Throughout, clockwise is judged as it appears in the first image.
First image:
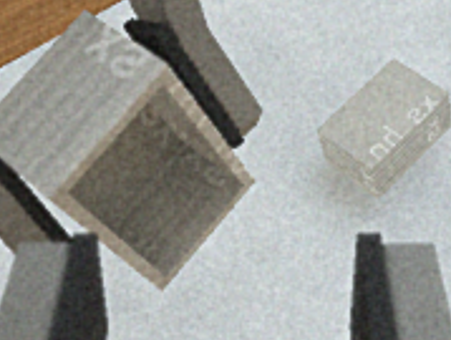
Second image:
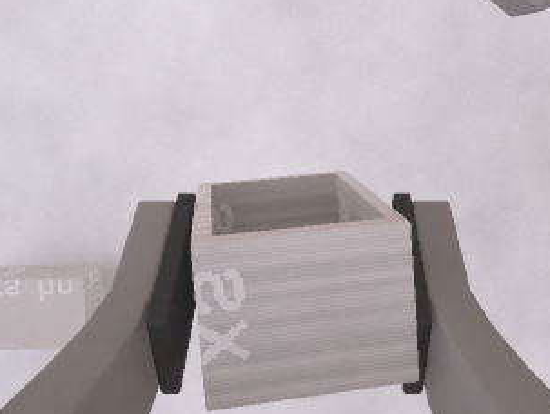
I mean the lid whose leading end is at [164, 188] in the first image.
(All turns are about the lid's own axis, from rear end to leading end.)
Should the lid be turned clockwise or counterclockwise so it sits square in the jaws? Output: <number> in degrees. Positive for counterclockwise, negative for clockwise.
-9
